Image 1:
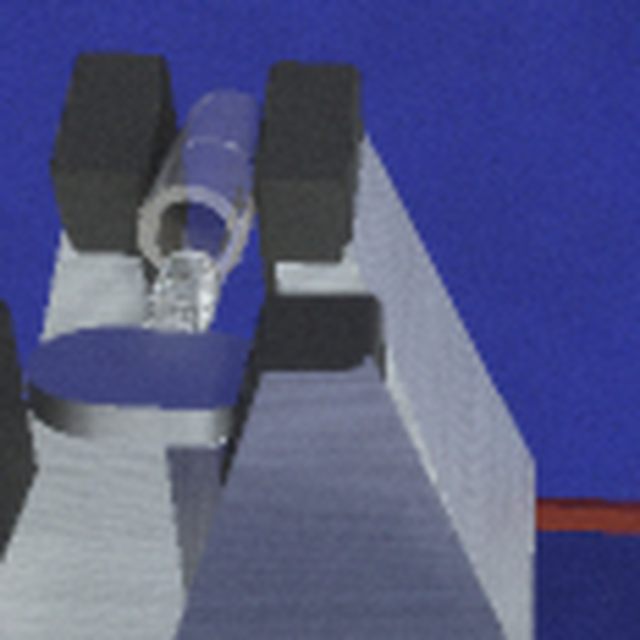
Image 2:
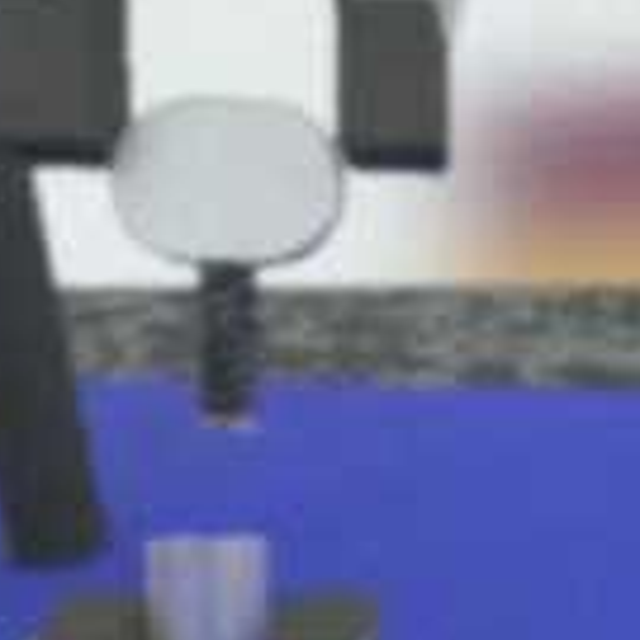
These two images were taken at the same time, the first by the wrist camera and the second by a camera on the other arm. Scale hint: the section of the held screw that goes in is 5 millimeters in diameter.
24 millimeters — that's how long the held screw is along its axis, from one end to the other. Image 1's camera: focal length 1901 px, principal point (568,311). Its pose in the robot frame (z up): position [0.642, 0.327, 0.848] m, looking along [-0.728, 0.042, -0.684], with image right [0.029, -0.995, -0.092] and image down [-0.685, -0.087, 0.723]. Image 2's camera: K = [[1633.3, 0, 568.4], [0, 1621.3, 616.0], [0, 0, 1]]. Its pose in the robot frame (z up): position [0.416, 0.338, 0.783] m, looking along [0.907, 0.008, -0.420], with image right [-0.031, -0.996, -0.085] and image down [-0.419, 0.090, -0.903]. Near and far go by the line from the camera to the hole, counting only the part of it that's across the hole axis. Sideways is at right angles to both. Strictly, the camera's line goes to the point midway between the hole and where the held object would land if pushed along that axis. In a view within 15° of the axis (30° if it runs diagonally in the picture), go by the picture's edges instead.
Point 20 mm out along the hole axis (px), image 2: (203,275)
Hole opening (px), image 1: (190,234)
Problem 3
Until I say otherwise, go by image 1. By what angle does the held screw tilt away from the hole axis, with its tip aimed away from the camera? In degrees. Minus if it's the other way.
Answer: 1
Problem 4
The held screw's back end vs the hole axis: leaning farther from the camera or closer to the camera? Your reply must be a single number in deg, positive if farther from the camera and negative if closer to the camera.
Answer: -1
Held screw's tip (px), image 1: (191,277)
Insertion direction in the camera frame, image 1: [-0.01, -0.44, 0.90]
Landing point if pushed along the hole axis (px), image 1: (208,232)
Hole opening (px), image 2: (208,541)
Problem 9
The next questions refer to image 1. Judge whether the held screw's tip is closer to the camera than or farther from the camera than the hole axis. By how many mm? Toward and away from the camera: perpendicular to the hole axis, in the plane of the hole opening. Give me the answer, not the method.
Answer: Closer, 0.7 mm
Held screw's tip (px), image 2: (226,427)
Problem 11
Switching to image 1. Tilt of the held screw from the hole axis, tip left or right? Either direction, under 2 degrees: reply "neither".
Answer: neither
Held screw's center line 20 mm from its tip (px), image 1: (150,396)
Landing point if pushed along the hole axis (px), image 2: (228,541)
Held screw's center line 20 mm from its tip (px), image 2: (228,160)
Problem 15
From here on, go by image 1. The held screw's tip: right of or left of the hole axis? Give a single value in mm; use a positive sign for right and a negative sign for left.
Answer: 1.3
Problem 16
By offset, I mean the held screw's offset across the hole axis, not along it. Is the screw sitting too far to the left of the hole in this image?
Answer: No
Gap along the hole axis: 8.6 mm
